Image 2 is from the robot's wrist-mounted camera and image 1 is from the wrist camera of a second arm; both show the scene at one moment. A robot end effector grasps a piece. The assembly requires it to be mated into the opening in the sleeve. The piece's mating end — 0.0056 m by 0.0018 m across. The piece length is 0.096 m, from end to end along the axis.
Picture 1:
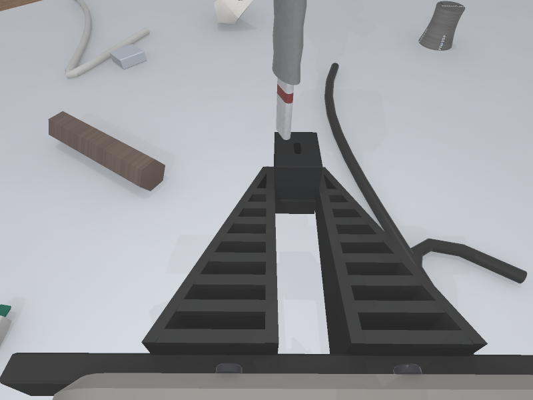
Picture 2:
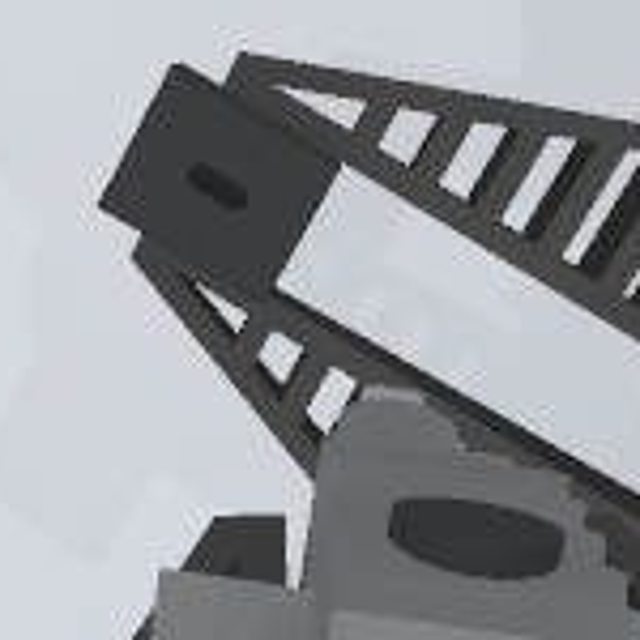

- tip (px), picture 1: (283, 133)
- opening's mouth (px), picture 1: (297, 147)
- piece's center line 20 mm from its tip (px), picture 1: (287, 41)
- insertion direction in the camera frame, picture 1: [-0.01, 0.67, 0.74]
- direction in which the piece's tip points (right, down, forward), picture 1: [0.00, 0.68, 0.73]
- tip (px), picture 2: (391, 398)
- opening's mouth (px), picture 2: (218, 187)
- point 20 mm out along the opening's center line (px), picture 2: (210, 203)
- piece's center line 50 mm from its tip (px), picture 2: (416, 528)
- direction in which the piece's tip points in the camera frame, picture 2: [0.05, -0.33, 0.94]
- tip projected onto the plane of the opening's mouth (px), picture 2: (381, 361)
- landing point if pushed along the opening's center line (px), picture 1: (279, 196)

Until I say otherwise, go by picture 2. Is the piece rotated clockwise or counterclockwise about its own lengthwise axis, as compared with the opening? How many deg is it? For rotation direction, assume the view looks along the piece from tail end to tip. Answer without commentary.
counterclockwise, 22°

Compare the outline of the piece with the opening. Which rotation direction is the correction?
Clockwise

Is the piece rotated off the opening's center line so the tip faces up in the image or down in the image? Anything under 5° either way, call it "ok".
ok

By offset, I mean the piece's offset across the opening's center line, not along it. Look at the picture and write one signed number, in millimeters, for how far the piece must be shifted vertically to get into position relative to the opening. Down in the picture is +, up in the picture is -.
-16.3 mm

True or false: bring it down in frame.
False

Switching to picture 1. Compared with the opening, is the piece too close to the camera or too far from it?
Too close

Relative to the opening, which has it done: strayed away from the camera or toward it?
toward
